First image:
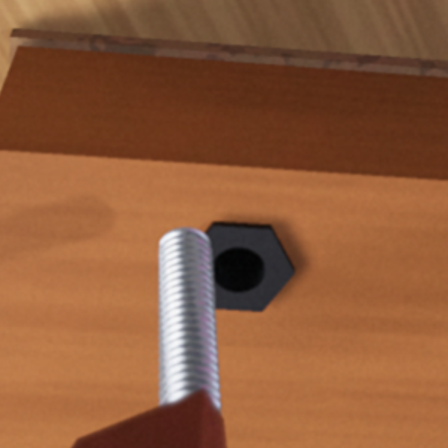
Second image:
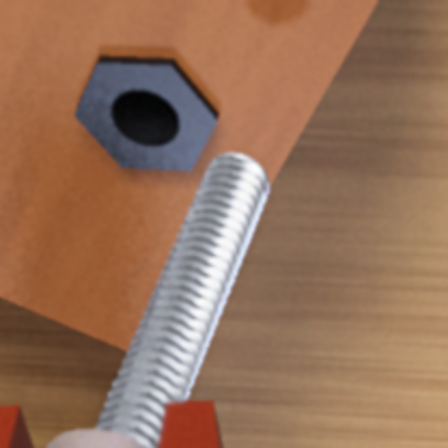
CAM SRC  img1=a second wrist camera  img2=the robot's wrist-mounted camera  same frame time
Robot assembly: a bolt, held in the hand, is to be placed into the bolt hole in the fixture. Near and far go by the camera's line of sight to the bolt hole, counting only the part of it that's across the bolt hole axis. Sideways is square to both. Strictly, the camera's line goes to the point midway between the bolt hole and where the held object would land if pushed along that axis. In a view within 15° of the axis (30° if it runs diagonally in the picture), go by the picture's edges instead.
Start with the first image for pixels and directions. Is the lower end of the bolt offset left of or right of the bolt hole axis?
Left
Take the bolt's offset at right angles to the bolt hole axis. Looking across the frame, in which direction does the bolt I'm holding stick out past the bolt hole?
To the left.
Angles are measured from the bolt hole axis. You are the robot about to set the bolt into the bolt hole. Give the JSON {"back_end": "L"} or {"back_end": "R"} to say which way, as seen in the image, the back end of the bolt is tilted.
{"back_end": "R"}
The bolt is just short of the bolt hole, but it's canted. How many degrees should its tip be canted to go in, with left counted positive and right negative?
-2.9°
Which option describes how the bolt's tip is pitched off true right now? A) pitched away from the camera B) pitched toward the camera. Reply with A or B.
B
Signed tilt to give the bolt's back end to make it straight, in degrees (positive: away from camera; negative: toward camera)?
-4.4°
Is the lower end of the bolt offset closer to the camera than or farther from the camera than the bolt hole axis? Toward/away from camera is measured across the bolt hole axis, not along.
Closer
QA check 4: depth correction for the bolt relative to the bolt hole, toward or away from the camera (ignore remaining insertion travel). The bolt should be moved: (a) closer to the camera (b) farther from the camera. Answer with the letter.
b
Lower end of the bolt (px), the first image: (185, 246)
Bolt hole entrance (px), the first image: (238, 270)
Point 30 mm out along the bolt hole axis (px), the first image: (239, 426)
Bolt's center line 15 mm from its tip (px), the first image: (187, 332)
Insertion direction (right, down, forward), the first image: [-0.03, -0.56, 0.83]
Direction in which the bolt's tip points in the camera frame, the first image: [-0.07, -0.62, 0.78]
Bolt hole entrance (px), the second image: (145, 118)
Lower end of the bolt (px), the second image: (239, 176)
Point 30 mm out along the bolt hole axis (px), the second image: (72, 334)
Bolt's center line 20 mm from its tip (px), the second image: (177, 326)
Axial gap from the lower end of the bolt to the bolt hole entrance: 9.8 mm
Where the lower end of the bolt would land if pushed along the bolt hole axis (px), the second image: (257, 111)
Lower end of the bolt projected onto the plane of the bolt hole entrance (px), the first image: (187, 204)
